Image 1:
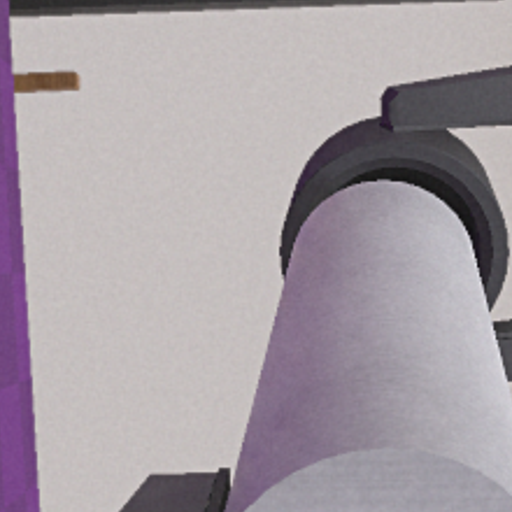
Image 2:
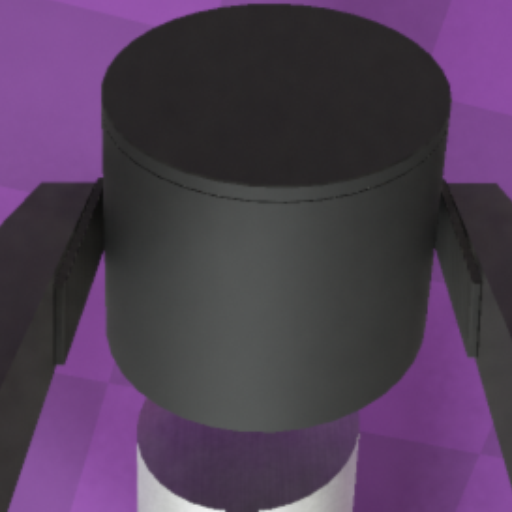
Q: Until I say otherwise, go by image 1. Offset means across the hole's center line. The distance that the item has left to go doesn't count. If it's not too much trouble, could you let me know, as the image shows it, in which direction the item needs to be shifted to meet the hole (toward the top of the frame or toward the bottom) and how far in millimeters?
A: Toward the bottom of the frame, 1.8 mm
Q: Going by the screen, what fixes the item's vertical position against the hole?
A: Bring it lower
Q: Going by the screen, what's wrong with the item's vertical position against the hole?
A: It's high
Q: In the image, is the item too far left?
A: Yes
